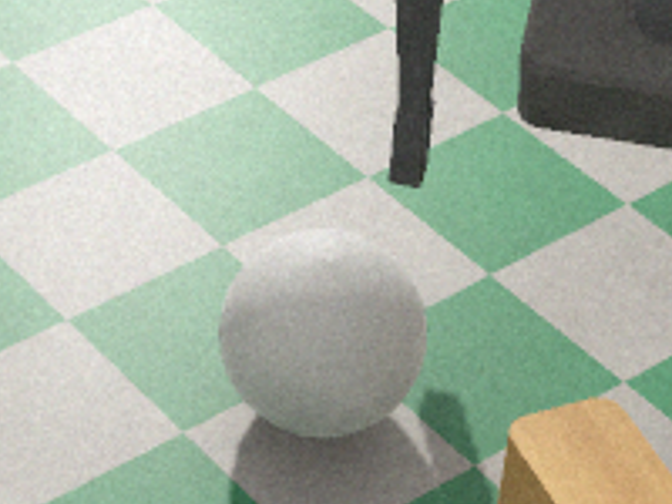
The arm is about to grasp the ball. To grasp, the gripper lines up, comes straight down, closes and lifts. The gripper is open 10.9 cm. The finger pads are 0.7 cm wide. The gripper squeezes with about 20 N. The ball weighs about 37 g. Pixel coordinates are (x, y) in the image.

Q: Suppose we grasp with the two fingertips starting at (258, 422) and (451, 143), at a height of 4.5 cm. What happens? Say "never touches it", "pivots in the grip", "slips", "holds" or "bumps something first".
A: slips
